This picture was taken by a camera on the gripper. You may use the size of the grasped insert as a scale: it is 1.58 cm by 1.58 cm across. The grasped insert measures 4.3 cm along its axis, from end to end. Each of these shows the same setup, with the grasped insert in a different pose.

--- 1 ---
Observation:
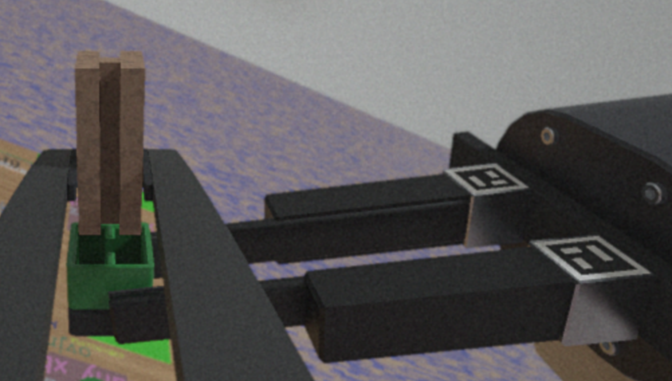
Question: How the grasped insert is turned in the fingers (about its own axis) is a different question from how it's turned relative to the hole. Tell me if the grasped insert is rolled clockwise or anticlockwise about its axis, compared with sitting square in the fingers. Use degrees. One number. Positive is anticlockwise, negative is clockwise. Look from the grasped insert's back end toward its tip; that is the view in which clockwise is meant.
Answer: 0

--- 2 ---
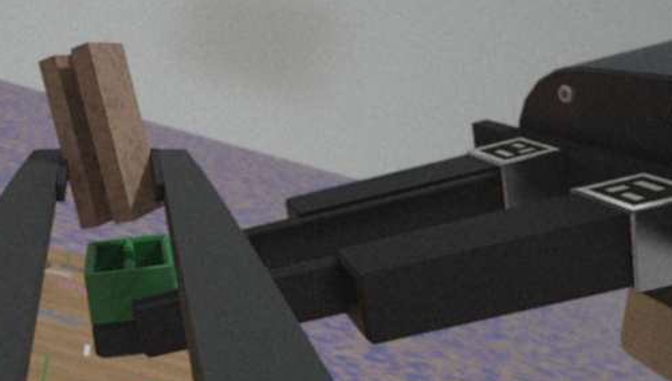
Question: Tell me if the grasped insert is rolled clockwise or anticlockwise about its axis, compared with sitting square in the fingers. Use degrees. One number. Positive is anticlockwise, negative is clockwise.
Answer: -33

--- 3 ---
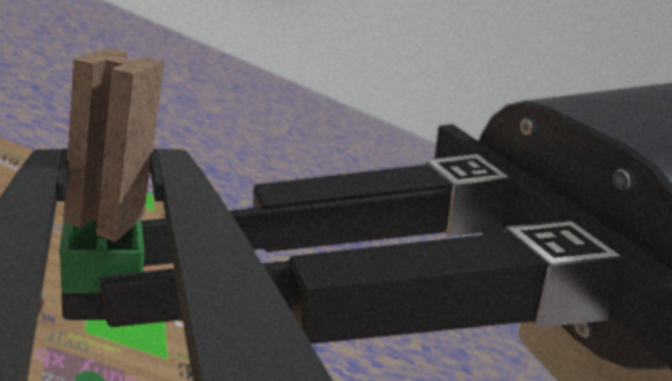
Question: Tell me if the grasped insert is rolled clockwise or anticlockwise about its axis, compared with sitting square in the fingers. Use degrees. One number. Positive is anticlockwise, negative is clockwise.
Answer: -31

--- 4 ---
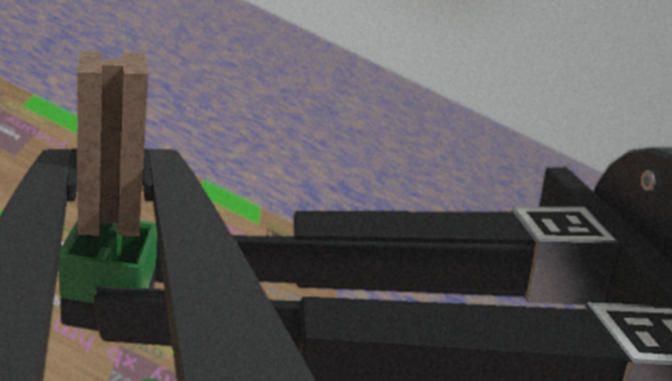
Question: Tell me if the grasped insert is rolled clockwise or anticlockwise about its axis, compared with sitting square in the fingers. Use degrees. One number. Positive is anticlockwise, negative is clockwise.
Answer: 0

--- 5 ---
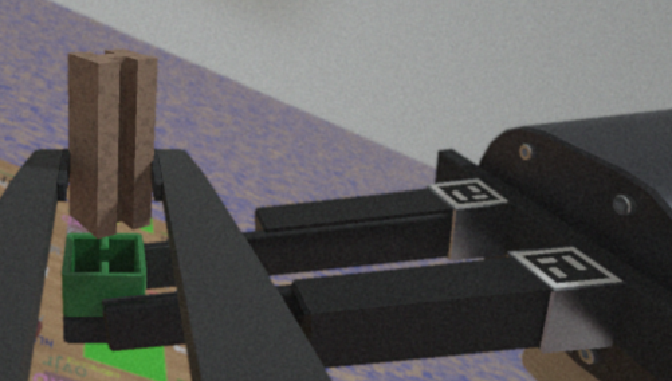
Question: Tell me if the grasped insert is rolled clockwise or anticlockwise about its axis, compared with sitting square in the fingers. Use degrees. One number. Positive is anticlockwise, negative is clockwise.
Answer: +29

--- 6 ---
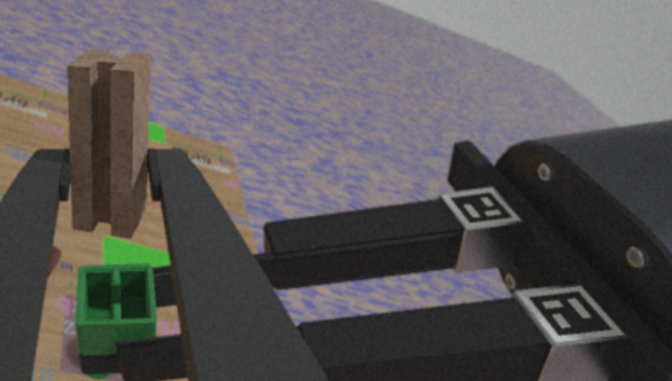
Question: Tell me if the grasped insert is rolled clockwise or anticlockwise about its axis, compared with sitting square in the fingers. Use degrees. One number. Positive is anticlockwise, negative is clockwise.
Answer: -17

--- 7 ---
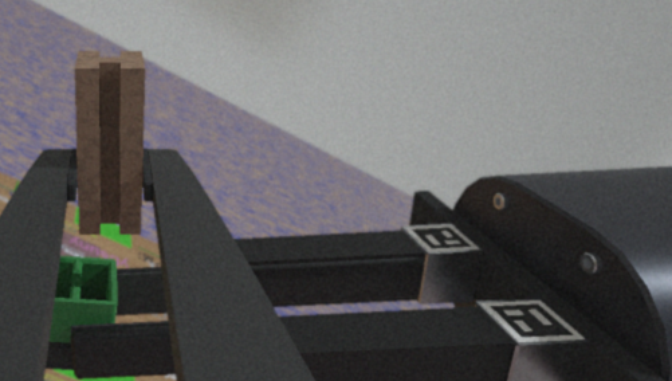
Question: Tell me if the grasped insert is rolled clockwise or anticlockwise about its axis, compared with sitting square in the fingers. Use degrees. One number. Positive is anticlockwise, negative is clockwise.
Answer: 0

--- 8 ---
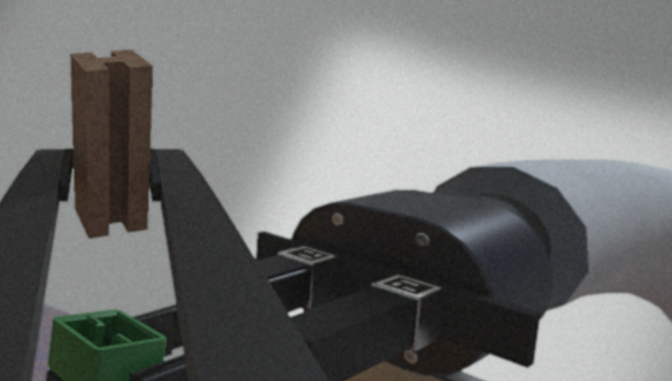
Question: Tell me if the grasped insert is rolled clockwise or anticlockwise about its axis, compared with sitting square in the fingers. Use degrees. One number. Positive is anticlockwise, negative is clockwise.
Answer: +16
